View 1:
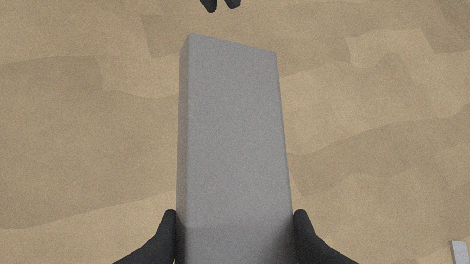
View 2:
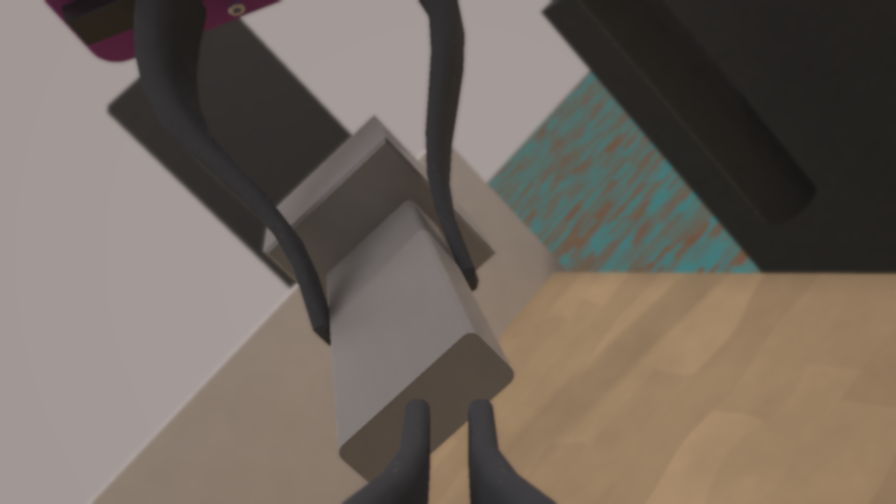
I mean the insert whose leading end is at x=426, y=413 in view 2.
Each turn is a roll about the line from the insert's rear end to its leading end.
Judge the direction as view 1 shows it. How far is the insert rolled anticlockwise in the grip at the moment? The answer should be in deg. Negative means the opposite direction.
-22

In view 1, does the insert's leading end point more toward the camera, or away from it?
Away
